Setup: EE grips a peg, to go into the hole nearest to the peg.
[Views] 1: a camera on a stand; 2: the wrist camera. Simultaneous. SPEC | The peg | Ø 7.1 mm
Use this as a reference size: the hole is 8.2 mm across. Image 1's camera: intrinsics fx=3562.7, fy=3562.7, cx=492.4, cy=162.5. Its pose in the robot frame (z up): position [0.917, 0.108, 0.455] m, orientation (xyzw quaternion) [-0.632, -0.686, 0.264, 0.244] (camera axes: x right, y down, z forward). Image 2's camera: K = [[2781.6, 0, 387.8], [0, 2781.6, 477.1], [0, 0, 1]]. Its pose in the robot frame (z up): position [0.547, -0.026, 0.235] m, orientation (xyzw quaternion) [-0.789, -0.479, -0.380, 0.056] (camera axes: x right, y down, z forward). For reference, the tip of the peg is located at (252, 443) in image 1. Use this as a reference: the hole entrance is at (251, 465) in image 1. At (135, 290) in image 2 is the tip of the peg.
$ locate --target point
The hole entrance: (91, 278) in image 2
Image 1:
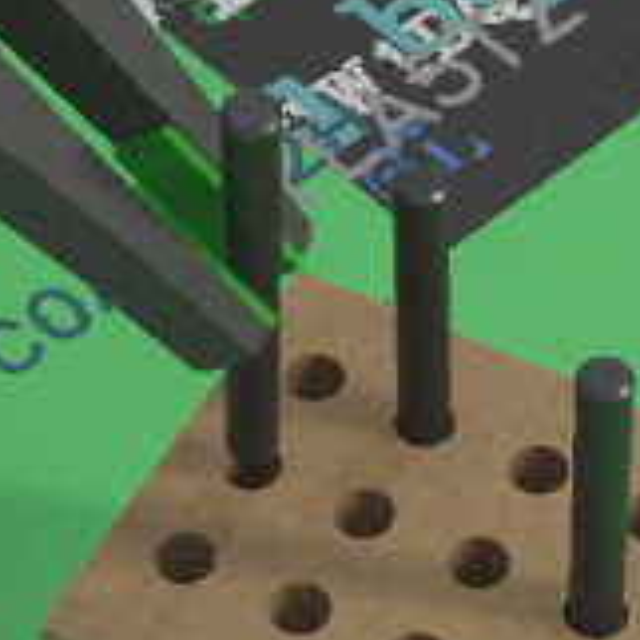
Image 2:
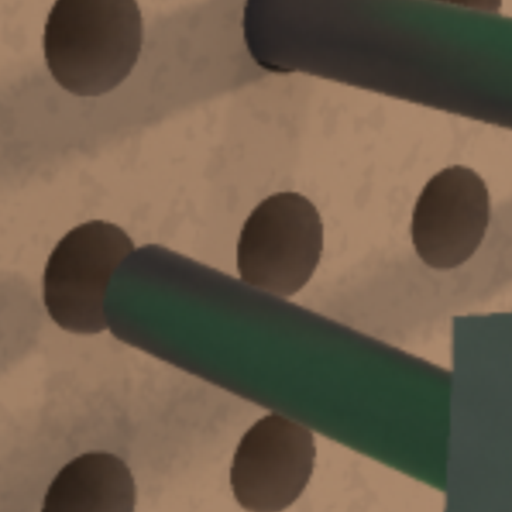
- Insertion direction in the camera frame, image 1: [0.00, 0.67, 0.74]
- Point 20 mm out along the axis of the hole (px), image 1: (243, 369)
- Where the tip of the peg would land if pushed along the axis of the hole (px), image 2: (95, 275)
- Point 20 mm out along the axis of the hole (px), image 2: (271, 348)
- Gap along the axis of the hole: 0.0048 m
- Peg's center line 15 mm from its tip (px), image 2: (290, 360)
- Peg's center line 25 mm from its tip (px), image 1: (252, 343)

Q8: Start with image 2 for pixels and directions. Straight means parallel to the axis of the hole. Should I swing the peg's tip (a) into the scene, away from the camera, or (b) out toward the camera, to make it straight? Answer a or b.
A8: a

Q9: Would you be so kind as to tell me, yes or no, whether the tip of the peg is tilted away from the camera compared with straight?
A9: No
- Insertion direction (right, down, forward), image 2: [-0.65, -0.28, 0.70]
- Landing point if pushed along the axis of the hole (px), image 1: (254, 465)

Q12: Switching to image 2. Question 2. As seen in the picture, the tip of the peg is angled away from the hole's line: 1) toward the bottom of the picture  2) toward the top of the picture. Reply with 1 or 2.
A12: 2

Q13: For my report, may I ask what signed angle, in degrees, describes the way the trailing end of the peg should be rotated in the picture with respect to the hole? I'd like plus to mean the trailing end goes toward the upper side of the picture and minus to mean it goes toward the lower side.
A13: +2°
